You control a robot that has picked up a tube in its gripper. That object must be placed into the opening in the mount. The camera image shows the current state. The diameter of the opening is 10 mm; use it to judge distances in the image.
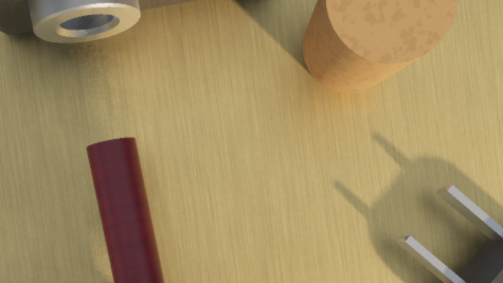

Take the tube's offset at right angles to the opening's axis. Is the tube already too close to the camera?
No

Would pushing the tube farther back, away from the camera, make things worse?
Yes
